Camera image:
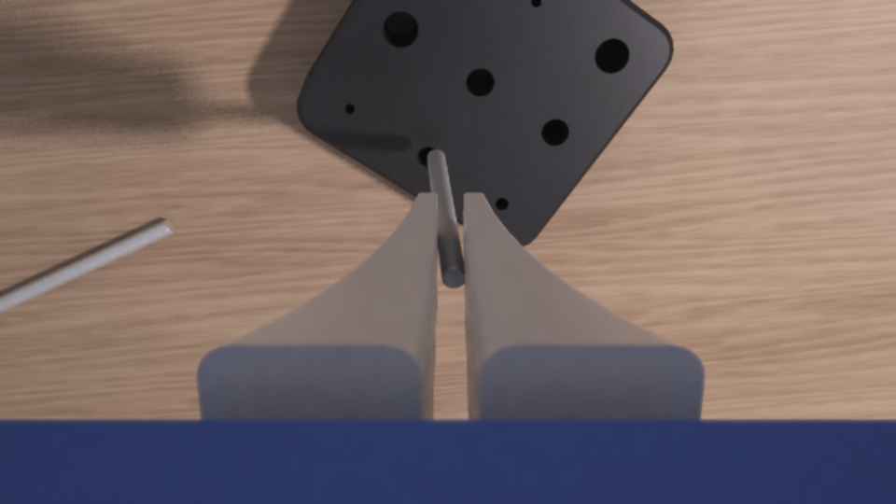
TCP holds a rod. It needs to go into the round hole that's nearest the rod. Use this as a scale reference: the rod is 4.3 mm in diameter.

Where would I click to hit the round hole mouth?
(428, 157)
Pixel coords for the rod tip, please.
(436, 157)
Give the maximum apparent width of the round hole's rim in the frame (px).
20 px
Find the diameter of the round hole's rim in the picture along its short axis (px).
19 px
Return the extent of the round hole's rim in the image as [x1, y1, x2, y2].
[418, 148, 437, 167]
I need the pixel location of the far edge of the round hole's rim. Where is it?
(428, 167)
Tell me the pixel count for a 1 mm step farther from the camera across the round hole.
3.8
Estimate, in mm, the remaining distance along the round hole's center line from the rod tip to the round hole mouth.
9.6 mm
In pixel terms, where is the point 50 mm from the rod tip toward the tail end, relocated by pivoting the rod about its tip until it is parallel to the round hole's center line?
(445, 243)
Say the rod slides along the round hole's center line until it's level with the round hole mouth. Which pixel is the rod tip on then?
(434, 145)
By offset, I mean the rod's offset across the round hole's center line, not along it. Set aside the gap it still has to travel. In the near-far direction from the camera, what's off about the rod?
It's too near the camera.
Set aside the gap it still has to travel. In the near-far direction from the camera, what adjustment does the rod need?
Move it farther from the camera.
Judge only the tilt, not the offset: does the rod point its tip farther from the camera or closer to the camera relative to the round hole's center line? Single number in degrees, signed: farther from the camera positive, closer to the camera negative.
1
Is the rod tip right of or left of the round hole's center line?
Right
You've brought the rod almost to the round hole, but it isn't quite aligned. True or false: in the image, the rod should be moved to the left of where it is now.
True
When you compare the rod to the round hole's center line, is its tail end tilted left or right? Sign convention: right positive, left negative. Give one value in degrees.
1
